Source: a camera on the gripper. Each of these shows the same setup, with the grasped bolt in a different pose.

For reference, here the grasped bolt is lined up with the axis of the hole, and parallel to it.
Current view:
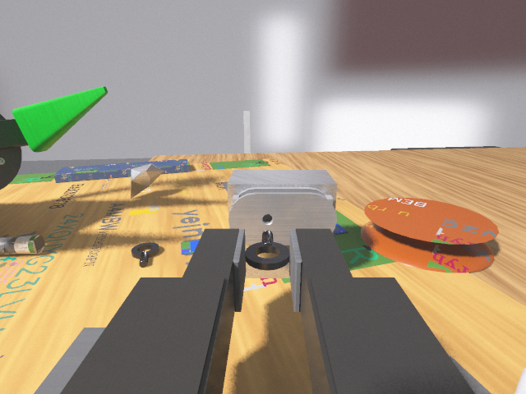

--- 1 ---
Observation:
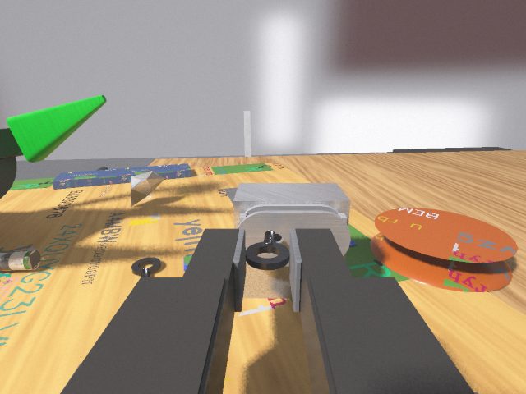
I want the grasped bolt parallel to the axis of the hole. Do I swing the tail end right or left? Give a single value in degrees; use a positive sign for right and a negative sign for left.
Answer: +4
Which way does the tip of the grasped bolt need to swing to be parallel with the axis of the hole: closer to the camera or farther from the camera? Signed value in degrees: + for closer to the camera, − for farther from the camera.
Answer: 0
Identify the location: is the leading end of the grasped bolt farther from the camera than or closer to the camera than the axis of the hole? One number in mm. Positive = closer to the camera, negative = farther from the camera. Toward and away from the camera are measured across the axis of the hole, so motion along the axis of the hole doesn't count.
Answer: +5.4
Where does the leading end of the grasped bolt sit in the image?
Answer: [270, 234]
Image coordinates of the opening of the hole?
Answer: [276, 239]
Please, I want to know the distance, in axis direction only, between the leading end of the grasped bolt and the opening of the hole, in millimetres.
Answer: 5.9 mm

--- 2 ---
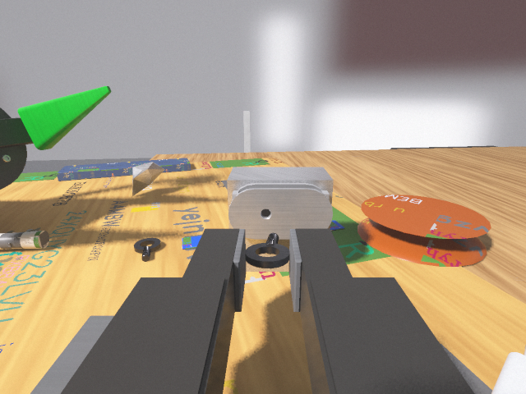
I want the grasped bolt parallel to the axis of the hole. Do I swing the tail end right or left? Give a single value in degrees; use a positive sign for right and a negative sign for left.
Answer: +9
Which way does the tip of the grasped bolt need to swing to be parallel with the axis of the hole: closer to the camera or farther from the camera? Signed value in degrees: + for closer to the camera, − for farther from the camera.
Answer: +5
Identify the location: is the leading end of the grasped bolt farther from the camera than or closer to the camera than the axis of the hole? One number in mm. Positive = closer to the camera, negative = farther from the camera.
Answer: -1.9
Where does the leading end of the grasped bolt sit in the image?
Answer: [273, 237]
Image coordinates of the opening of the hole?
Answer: [266, 214]
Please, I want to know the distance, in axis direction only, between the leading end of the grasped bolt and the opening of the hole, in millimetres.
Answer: 24.0 mm

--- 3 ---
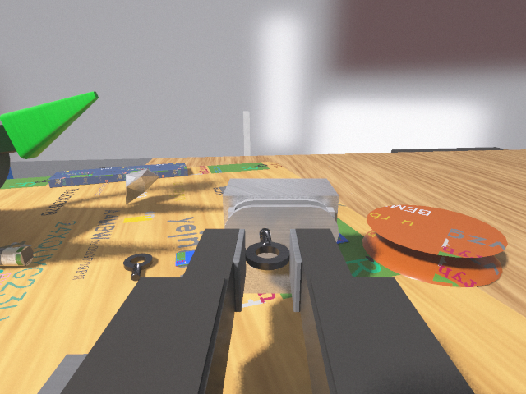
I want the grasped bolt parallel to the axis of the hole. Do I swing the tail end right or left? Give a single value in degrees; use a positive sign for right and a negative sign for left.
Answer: -3
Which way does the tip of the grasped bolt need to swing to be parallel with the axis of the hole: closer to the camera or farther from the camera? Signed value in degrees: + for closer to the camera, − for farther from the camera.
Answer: 0
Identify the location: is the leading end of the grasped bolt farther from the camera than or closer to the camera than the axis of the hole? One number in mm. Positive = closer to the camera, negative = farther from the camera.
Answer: +3.0
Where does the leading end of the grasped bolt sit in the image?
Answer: [265, 234]
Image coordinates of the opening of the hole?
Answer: [265, 233]
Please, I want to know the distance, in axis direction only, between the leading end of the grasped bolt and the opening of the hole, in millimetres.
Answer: 7.6 mm
